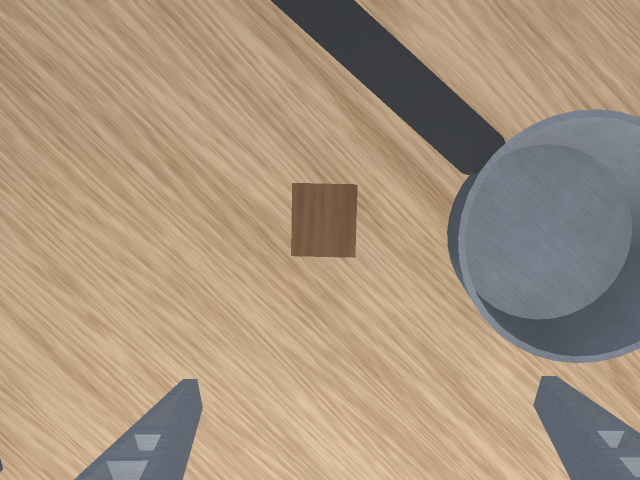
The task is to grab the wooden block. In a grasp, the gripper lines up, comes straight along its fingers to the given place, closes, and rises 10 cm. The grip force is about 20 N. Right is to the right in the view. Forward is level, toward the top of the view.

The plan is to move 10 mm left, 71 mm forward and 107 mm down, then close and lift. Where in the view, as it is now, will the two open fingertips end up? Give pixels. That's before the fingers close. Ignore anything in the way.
(241, 152) and (408, 150)

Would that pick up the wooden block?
No.

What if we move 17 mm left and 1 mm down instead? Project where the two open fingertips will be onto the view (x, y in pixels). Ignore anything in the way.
(130, 392) and (464, 389)

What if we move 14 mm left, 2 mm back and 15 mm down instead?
(165, 374) and (458, 372)
